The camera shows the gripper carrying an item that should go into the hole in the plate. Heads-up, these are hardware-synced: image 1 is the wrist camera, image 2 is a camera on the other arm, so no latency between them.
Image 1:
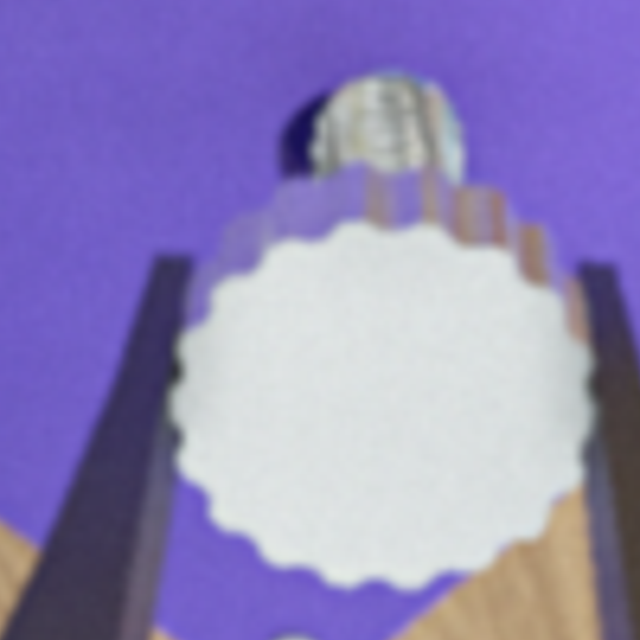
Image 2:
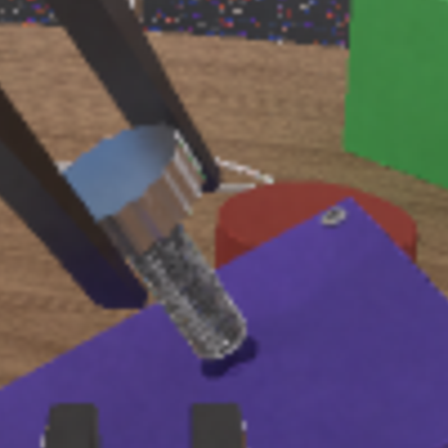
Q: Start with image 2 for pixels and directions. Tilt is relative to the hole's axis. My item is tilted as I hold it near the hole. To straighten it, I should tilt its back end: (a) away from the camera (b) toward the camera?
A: a
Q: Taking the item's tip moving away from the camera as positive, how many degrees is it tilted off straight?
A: 1.6°
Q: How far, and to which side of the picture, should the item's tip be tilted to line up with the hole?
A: 4.8° to the left
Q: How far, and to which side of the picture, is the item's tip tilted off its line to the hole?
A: 4.8° to the right
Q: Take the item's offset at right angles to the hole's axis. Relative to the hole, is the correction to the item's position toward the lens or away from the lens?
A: Toward the lens
